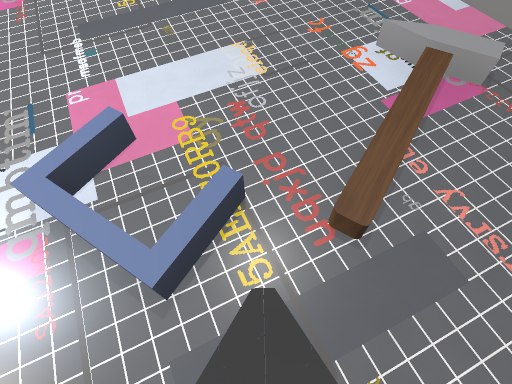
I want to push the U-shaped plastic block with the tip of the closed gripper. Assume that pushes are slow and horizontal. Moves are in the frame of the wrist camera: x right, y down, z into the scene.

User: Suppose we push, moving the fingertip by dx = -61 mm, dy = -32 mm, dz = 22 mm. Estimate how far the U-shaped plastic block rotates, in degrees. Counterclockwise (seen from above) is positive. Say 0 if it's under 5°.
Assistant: 0

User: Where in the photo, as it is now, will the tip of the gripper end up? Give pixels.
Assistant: [159, 231]

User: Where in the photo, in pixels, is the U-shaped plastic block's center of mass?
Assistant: [120, 204]

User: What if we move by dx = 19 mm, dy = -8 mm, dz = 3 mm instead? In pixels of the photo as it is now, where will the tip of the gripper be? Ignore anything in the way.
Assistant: [299, 280]

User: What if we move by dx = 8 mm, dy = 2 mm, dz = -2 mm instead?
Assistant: [280, 304]
